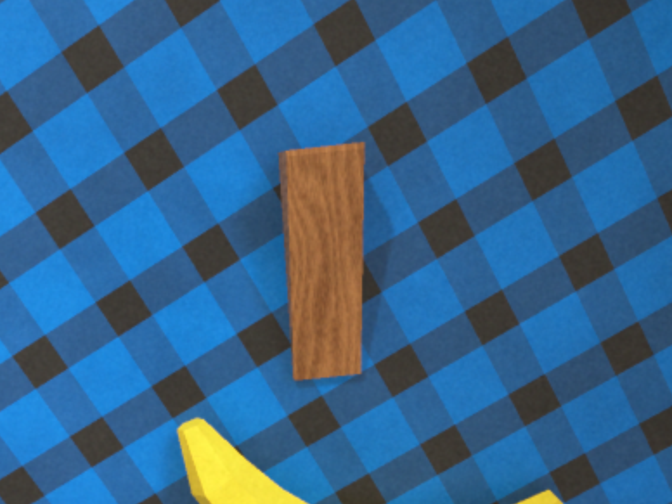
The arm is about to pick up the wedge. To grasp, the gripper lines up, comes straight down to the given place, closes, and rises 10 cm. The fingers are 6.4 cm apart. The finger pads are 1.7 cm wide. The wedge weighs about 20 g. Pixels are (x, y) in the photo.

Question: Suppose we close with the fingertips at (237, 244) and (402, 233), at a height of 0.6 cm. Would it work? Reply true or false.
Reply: true
